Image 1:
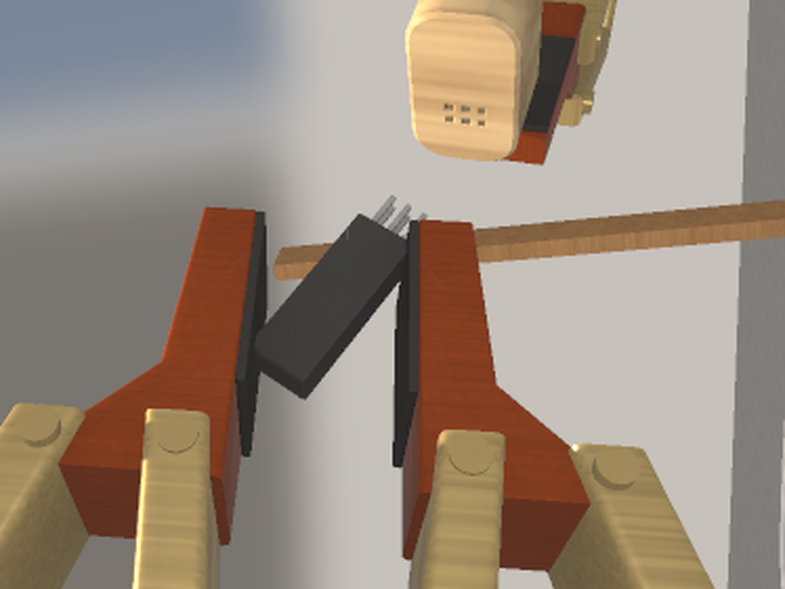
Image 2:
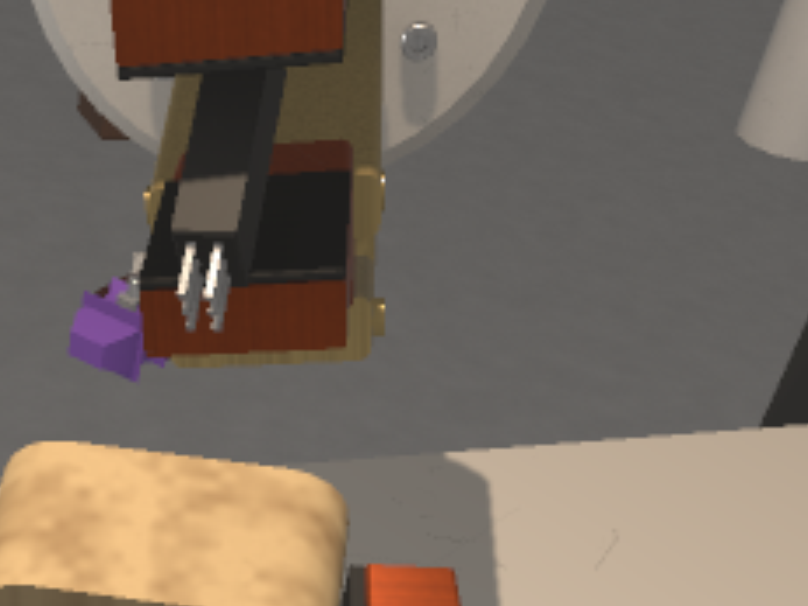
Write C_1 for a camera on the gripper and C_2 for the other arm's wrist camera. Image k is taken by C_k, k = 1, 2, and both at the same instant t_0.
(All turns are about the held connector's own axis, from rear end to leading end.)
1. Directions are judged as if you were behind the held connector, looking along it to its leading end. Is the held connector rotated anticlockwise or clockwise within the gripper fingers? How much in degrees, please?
anticlockwise, 2.6°
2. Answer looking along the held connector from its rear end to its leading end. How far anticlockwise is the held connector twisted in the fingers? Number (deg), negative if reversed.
2.6
